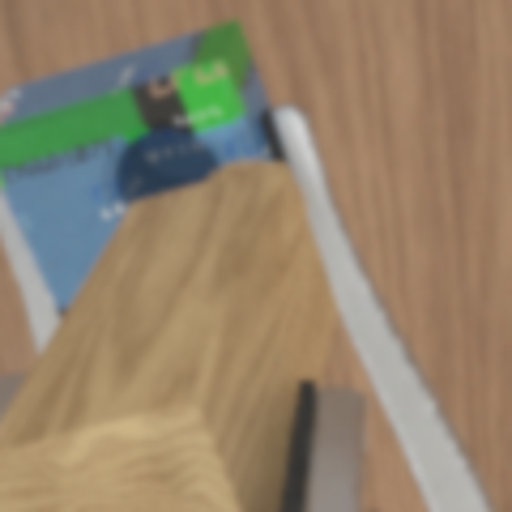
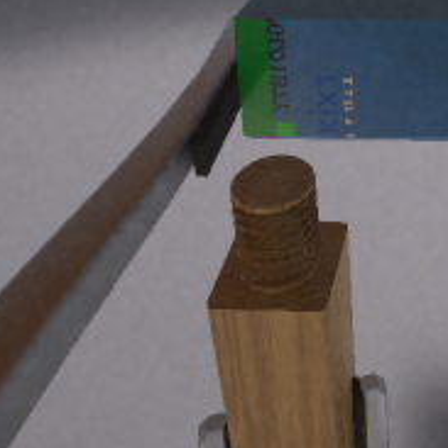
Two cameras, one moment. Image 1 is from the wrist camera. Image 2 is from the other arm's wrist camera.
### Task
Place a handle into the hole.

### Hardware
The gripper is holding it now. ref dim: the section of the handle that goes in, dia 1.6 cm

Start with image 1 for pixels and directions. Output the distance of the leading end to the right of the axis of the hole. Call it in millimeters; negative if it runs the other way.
13.5

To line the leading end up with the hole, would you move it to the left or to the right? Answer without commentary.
Left

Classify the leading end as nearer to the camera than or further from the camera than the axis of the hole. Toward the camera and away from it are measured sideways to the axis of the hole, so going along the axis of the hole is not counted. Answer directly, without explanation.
Nearer

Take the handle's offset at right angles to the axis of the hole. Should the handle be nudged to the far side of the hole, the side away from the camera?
Yes

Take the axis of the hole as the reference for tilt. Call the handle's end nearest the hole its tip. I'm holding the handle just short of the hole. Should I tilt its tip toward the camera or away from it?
Toward the camera.

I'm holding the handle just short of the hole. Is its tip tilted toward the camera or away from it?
Away from the camera.

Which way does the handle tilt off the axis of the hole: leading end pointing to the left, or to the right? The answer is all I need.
Right

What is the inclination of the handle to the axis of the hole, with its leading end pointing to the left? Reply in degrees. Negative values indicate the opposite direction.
-3.1
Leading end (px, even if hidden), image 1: (254, 208)
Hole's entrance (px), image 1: (167, 183)
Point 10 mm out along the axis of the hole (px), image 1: (156, 210)
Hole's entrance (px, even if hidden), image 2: (357, 93)
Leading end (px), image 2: (272, 179)
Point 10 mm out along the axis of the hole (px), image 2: (359, 142)
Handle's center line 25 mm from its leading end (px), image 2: (283, 282)
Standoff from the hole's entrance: 17.7 mm
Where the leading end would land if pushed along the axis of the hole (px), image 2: (266, 94)
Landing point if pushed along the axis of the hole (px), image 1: (266, 160)

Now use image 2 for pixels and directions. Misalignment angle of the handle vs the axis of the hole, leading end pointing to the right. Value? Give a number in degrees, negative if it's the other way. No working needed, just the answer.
-0.9
